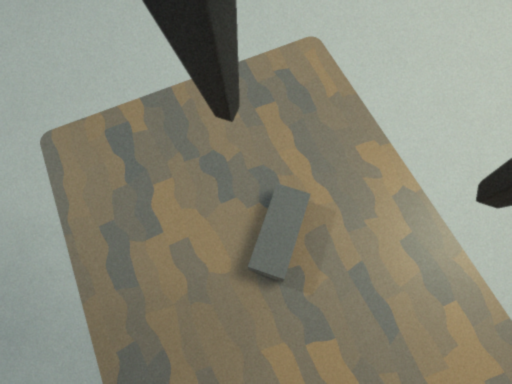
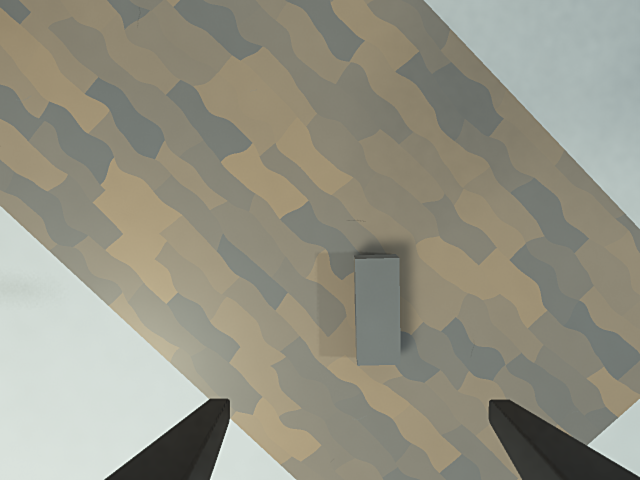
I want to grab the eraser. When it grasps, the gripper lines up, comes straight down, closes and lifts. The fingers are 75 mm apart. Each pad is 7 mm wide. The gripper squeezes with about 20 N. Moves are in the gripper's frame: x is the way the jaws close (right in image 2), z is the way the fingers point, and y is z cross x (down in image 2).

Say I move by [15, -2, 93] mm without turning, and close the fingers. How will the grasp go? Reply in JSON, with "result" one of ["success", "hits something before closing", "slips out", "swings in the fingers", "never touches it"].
{"result": "never touches it"}

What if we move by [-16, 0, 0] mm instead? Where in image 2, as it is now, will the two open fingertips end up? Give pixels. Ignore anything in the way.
[175, 408] and [433, 409]

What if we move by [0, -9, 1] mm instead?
[229, 377] and [488, 378]
